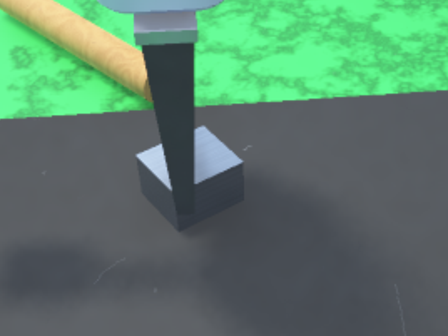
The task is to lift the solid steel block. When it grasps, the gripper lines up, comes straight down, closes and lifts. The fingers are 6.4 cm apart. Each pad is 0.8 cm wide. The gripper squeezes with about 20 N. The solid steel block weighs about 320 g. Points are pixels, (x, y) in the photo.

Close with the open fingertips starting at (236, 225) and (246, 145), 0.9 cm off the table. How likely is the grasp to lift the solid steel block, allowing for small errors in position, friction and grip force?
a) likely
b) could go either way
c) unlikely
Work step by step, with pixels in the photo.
Way in: clear.
The fingers overlap it by 1.8 cm from their tips.
They meet a corner or a slope.
That's too steep for friction to hold.
Answer: c
